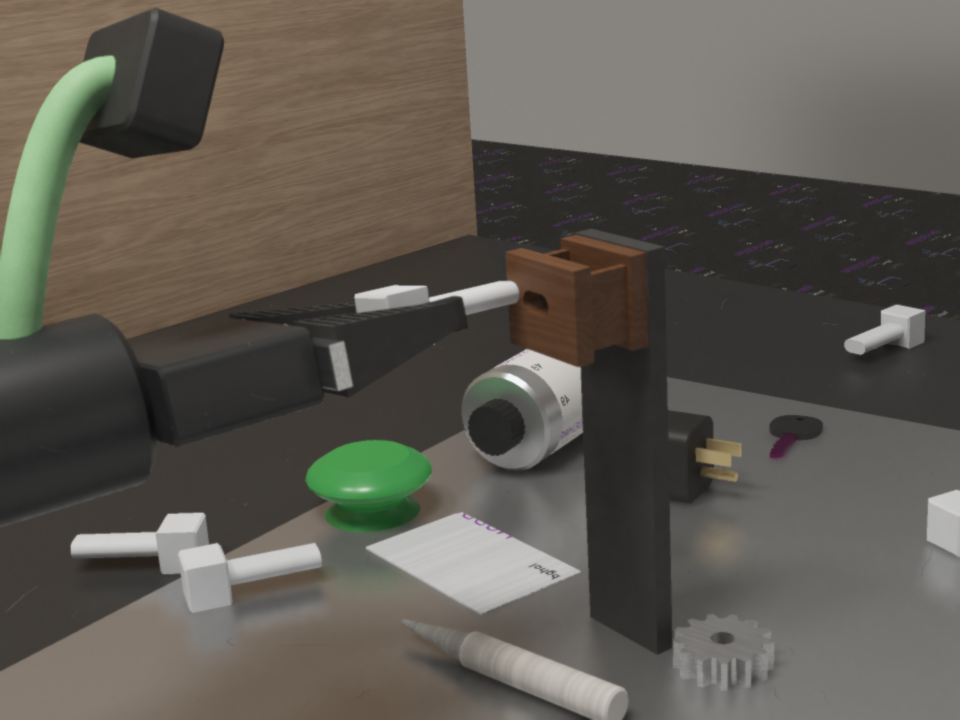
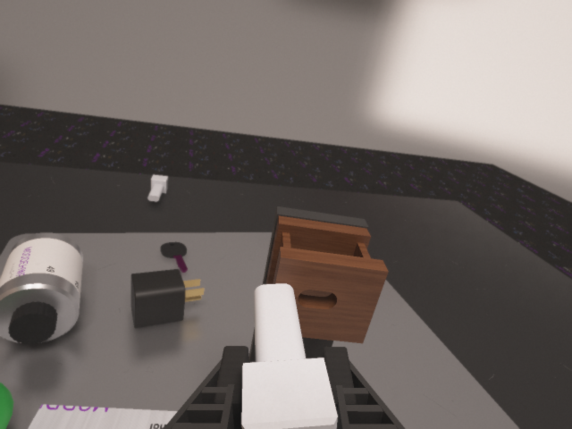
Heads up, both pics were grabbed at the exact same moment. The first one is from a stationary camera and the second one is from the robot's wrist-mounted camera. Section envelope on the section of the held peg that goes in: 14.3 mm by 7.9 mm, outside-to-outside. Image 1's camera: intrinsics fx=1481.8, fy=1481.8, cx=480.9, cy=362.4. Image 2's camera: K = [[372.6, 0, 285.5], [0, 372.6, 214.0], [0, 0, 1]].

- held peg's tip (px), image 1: [506, 292]
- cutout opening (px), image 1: [535, 303]
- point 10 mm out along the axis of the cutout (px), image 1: [512, 309]
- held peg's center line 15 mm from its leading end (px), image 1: [473, 300]
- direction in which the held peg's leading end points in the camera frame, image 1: [0.78, -0.21, 0.58]
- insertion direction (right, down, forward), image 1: [0.81, -0.23, 0.54]
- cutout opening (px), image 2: [317, 299]
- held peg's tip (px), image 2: [273, 293]
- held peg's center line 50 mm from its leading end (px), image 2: [286, 421]
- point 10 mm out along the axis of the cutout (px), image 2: [321, 318]
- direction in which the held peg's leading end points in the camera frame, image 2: [-0.09, -0.41, 0.91]
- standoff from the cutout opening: 1 mm
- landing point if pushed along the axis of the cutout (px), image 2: [273, 292]
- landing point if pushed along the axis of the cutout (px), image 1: [507, 291]
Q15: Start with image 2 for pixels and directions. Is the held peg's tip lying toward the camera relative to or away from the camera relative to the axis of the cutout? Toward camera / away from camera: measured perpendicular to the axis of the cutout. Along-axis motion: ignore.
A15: toward
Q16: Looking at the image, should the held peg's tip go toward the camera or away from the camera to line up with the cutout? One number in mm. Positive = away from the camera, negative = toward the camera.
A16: +5
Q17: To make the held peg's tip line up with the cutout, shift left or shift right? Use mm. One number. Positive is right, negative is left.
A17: +15
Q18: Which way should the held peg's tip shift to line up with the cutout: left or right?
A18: right
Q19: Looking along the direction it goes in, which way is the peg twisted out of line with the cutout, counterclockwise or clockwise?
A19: It's twisted 10° counterclockwise out of line.
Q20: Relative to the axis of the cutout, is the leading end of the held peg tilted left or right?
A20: left
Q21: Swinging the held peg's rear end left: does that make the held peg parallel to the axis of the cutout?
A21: yes
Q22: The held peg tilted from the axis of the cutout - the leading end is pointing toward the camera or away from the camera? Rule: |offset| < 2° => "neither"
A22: neither
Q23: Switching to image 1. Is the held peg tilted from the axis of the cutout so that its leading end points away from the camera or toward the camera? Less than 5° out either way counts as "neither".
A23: neither
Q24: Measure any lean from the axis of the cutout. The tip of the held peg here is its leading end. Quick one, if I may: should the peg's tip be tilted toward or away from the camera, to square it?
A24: Toward
